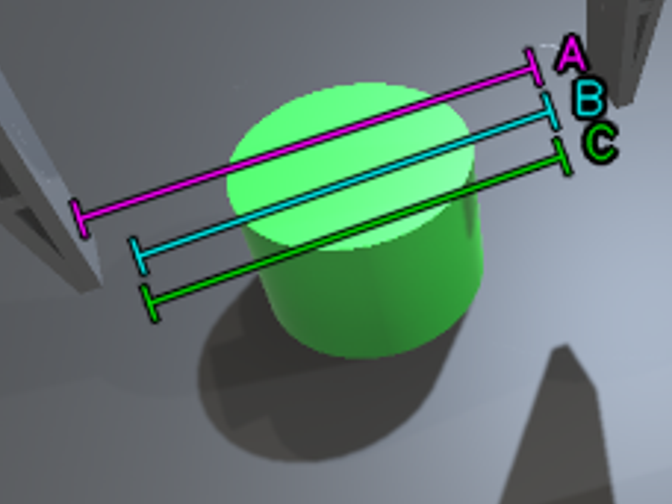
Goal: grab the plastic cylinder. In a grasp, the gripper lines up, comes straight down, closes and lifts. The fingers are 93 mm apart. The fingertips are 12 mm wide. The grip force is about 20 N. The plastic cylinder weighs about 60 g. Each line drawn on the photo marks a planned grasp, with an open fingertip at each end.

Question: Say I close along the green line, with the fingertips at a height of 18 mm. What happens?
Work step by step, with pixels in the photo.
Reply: Open fingertips: (149, 303) and (562, 156)
Way in: clear.
The fingers overlap it by 17 mm from their tips.
Width at the pads: 49 mm
Once gripped, the pads press on it head-on.
Weight: about 60 g
Center of mass: (364, 217), 3 mm horizontally from the middle of where it's gripped
The pads can hold that.
Answer: It's held firmly, and lifts cleanly.
